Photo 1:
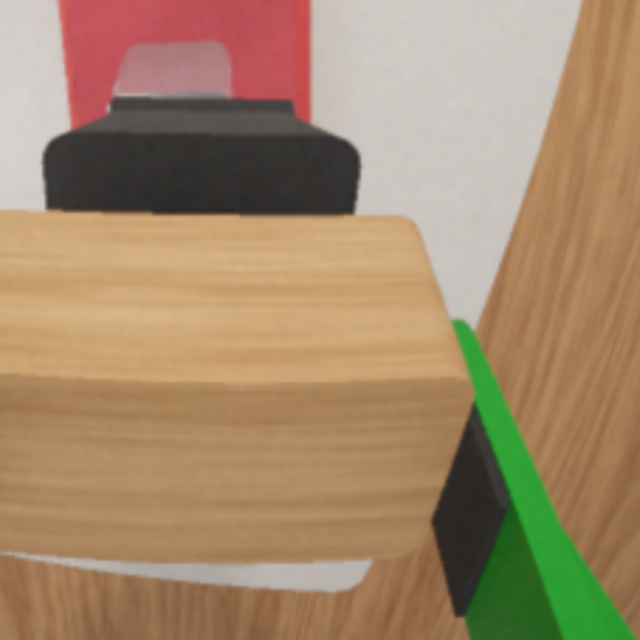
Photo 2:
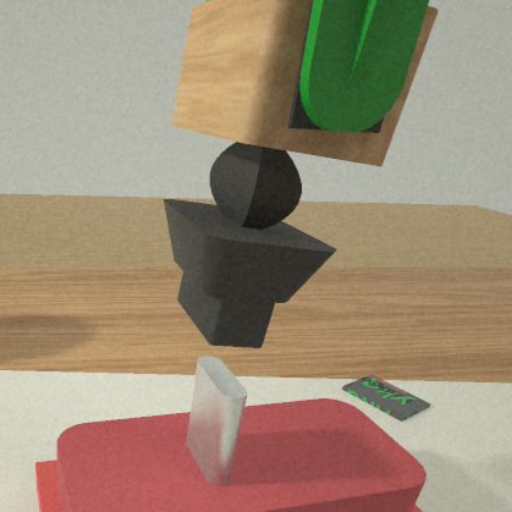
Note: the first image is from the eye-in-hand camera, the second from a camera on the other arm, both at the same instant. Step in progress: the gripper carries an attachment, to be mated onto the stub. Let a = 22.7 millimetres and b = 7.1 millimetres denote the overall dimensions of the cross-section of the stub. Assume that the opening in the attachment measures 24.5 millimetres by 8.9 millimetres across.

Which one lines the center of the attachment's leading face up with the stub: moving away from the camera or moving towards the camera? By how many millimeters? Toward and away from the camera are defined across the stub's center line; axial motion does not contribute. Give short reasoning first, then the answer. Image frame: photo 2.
Photo 2: leading end at [216, 322], stub at [221, 375]
Photo 1: leading end at [201, 135], stub at [169, 111]
Let g be the gap along the axis, d the offset away from photo 2's camera, and s the offset to the right in photo 2
s ≈ -3.5 mm
In photo 2 it looks 13.7 mm out along the axis: 0.88 g + 0.48 d + 0.01 s = 13.7
In photo 1 it looks 5.6 mm across the axis (right is positive): 0.95 d - 0.3 s = 5.6
Solving: g = 13.0 mm, d = 4.8 mm
=> Towards, 4.8 mm

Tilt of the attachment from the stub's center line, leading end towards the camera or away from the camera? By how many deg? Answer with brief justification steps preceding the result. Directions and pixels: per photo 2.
If it were straight, the attachment would be seen about 67° from end-on
It's seen about 70° from end-on
Its rear end leans 70 - 67 = 3° away from the camera, so its leading end points towards the camera
=> Towards, 3°

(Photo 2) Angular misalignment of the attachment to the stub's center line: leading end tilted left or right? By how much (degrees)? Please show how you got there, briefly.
Leading end at [216, 322]
50 mm back along its center line: [268, 114]
If it were straight, that would be at [247, 111]
The difference has a component of 21.4 px right
At about 4.66 px/mm, that's 21.4 / 4.66 = 4.6 mm
Its rear end leans asin(4.6 / 50) = 5° that way, so its leading end points left
=> Left, 5°

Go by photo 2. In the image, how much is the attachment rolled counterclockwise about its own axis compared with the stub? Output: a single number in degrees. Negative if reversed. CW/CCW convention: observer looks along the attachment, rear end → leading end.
-4
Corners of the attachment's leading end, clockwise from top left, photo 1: [110, 95], [293, 98], [288, 172], [113, 169]
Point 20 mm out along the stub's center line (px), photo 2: [232, 306]
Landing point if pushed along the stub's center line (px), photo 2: [209, 365]
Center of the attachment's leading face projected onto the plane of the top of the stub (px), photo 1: [202, 105]
